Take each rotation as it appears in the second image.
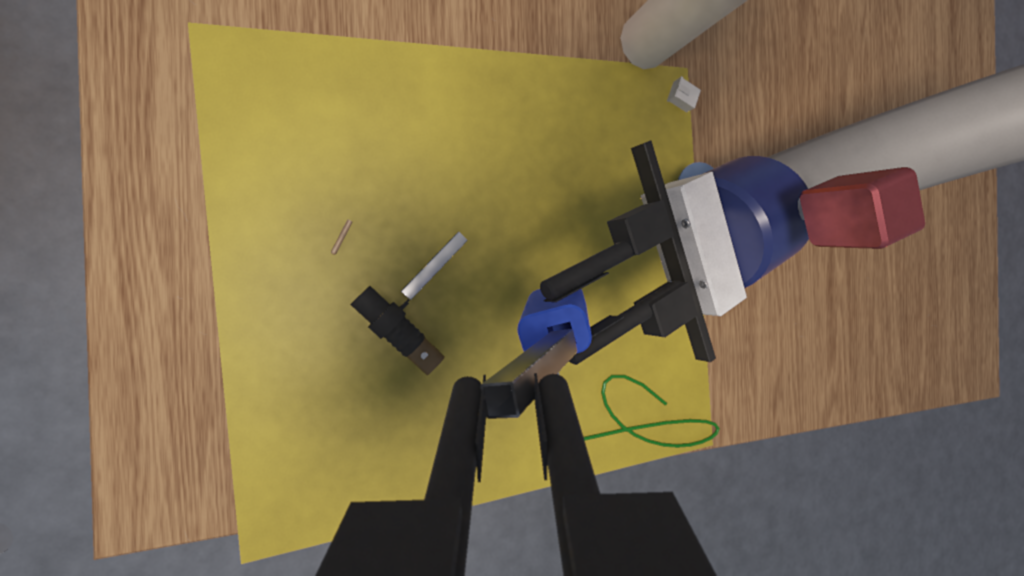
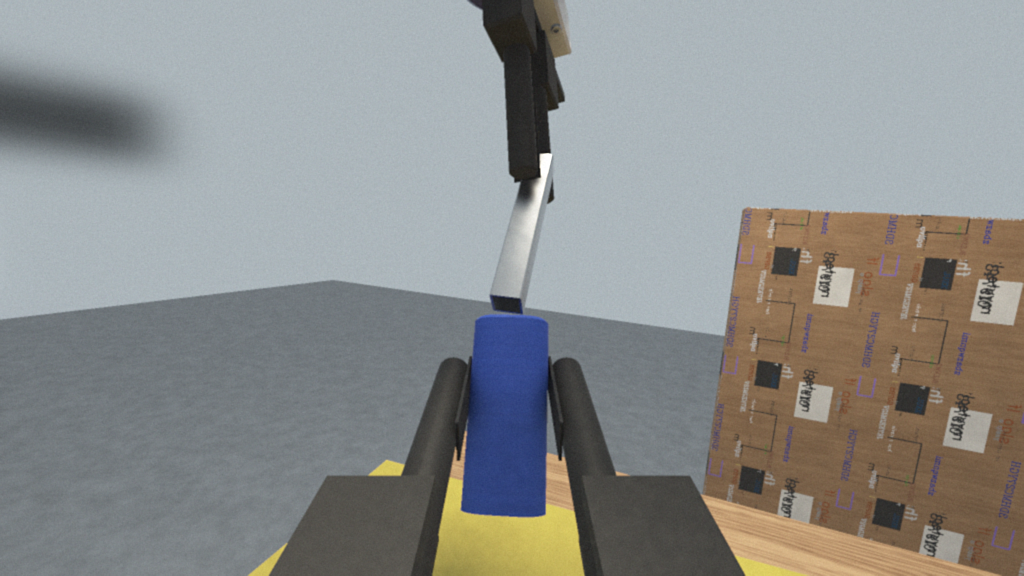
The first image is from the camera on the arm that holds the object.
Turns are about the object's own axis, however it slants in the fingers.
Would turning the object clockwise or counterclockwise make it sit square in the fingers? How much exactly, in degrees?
counterclockwise, 11°

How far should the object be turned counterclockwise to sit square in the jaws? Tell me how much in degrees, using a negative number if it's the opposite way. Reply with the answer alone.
+11

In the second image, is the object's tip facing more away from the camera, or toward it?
toward
